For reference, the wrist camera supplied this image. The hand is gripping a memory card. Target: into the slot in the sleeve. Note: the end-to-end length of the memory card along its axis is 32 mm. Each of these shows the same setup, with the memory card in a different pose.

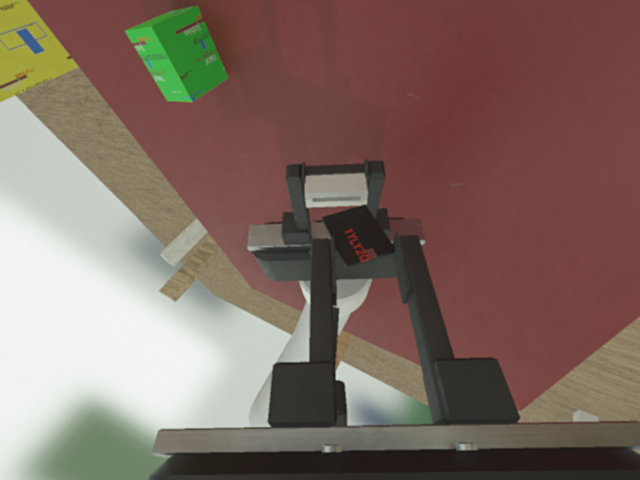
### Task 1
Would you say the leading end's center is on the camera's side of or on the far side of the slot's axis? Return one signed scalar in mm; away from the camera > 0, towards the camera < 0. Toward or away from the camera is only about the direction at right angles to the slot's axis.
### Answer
2.8
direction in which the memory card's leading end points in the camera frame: [-0.35, -0.71, 0.62]
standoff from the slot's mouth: 6.5 mm

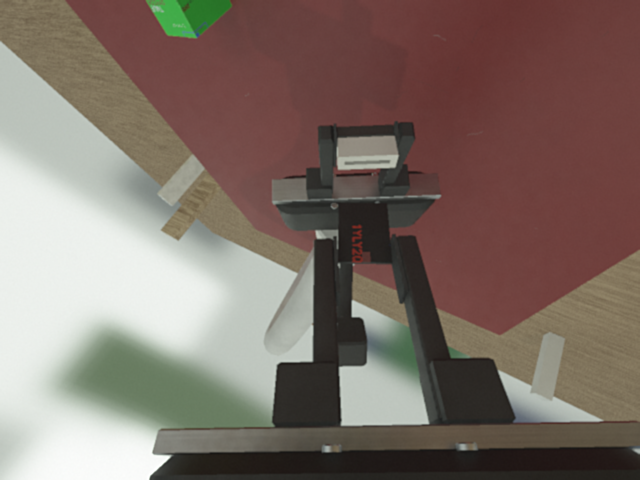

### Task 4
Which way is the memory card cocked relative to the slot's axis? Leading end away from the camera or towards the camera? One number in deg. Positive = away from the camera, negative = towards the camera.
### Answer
2

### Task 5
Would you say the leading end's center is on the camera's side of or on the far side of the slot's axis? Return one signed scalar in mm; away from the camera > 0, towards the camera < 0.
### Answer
-1.4
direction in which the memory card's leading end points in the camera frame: [0.04, -0.88, 0.48]
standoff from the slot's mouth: 27.1 mm

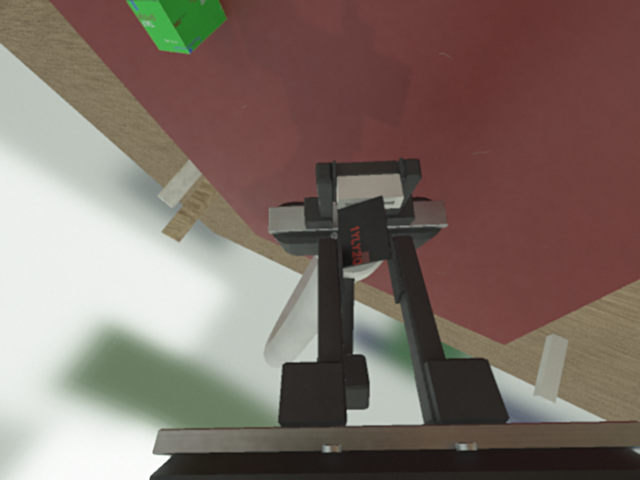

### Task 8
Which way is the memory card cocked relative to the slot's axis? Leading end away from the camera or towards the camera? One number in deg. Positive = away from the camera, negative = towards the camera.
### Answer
0

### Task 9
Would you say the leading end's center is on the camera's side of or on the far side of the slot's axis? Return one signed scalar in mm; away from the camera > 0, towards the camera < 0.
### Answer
-1.7
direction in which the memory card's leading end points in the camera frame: [-0.02, -0.89, 0.46]
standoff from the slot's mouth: 0.1 mm

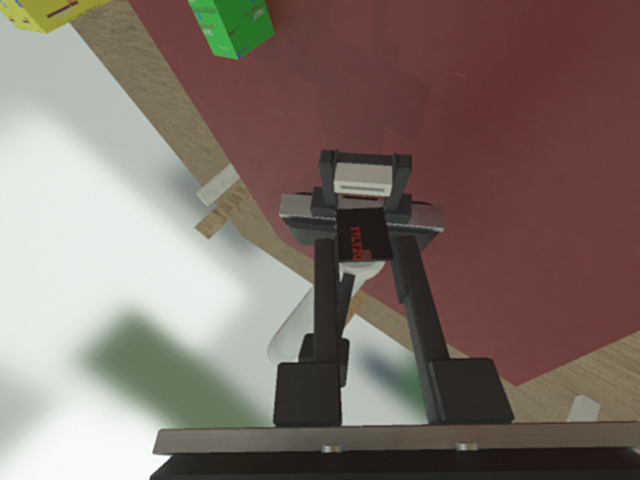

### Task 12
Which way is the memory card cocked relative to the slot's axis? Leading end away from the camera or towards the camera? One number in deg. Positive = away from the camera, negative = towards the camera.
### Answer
9

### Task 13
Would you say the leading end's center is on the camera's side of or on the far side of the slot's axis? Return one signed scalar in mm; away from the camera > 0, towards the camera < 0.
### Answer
-7.4
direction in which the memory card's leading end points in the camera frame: [-0.01, -0.77, 0.64]
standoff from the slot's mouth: 20.0 mm
